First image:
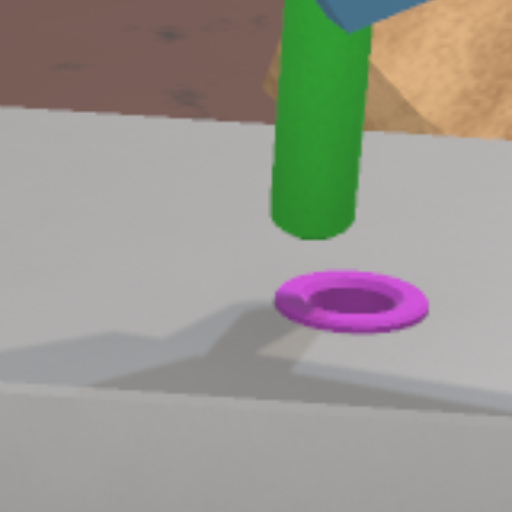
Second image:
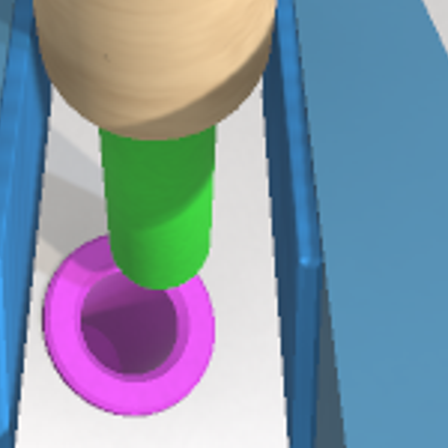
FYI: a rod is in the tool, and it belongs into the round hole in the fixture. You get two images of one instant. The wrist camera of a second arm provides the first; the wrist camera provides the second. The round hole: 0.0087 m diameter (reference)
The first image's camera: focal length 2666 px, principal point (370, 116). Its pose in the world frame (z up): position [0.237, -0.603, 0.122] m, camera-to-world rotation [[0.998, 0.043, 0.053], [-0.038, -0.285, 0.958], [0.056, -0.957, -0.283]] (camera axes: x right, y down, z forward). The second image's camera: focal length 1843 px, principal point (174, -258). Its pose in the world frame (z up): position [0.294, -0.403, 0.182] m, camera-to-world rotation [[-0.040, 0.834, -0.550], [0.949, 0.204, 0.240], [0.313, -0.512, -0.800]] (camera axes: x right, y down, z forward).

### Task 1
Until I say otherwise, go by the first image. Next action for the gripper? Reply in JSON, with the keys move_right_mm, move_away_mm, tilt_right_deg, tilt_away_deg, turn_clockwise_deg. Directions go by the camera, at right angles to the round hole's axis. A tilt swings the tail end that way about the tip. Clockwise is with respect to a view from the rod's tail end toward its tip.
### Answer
{"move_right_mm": 4.3, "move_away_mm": 0.4, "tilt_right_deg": -2, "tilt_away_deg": 18, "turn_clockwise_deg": 0}
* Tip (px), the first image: (311, 219)
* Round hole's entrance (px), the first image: (352, 295)
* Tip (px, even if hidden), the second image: (160, 242)
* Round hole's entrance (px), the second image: (132, 320)
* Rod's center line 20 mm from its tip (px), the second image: (158, 156)
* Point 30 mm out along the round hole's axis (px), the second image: (256, 209)
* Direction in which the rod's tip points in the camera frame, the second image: [0.00, 0.54, 0.84]
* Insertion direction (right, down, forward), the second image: [-0.31, 0.51, 0.80]
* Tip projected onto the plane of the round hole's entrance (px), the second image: (132, 268)
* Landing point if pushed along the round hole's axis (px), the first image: (307, 294)
